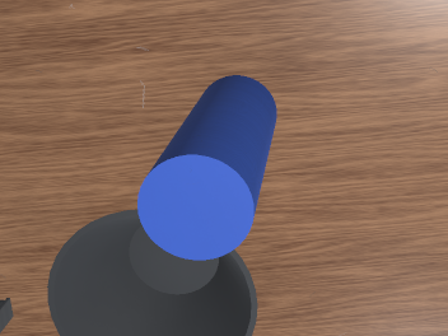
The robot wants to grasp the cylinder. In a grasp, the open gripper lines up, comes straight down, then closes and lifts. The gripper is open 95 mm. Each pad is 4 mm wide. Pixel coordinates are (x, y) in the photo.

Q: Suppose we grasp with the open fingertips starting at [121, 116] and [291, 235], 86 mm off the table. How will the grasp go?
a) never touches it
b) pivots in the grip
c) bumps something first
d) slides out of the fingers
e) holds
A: e
